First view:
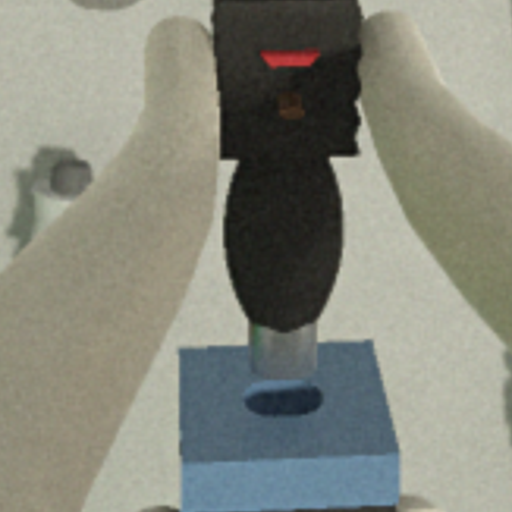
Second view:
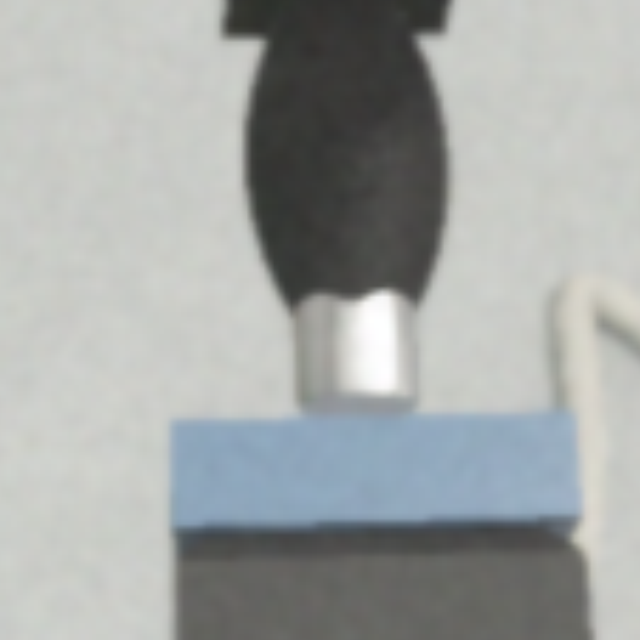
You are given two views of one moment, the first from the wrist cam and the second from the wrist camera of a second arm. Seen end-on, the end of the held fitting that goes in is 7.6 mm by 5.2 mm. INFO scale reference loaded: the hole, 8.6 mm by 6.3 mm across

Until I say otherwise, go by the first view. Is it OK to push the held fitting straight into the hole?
Yes. It's lined up and straight, so guide it straight in.
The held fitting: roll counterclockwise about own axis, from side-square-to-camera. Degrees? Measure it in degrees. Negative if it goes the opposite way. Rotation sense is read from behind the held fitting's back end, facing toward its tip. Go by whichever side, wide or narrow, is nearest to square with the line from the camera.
5
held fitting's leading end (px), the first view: (283, 366)
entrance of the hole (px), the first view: (283, 397)
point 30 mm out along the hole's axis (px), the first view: (284, 146)
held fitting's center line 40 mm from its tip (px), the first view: (284, 21)
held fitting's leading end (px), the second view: (358, 407)
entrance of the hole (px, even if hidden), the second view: (361, 470)
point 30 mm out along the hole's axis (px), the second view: (339, 19)
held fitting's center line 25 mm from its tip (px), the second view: (340, 34)
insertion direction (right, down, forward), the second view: [0.04, 0.94, -0.35]
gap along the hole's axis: 3.9 mm
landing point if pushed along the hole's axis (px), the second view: (361, 470)
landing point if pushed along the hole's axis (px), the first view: (283, 397)
